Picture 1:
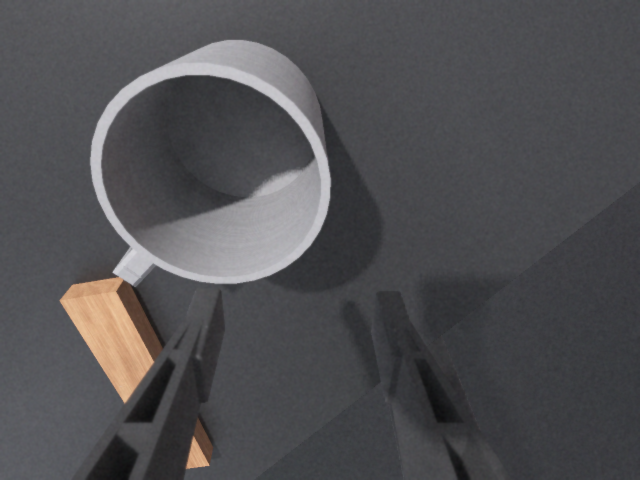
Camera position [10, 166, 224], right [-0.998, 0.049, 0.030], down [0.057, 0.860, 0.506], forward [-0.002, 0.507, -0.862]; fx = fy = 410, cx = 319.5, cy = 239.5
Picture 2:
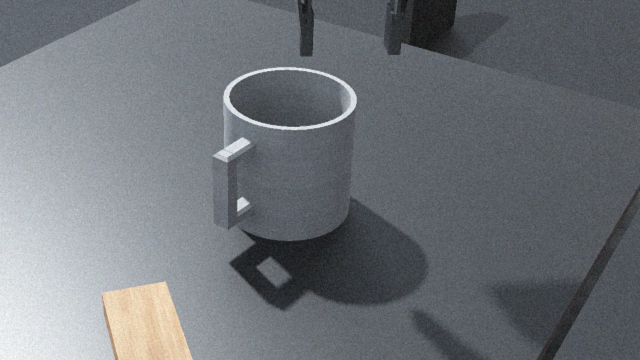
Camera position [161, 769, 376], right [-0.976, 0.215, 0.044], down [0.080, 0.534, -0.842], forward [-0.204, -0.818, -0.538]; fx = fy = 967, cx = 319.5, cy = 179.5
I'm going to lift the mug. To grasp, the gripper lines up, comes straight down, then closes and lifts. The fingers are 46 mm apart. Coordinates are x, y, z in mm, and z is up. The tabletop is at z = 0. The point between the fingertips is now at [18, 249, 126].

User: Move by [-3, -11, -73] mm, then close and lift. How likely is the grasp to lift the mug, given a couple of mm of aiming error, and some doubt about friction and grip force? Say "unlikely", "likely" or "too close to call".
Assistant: likely

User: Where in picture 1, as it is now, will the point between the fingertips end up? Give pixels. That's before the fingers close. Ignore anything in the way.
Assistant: [305, 183]

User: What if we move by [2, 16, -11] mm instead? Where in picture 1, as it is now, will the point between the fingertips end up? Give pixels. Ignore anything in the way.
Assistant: [296, 326]

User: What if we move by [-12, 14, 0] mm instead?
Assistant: [338, 341]

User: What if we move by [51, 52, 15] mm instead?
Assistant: [158, 465]

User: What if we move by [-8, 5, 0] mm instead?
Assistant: [325, 321]

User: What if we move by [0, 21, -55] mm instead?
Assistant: [304, 267]

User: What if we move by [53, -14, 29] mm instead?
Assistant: [63, 359]

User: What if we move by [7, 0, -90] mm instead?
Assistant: [287, 193]

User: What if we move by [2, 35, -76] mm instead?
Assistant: [302, 265]
